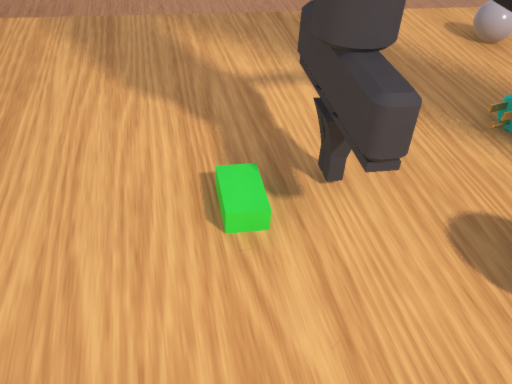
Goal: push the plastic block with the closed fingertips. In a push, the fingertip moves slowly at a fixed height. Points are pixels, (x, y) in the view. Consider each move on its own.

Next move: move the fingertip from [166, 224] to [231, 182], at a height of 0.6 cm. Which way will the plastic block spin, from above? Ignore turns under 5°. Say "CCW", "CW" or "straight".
CW

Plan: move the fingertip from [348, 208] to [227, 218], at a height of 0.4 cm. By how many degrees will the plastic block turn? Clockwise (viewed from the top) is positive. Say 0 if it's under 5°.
48

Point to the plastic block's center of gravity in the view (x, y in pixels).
[241, 196]
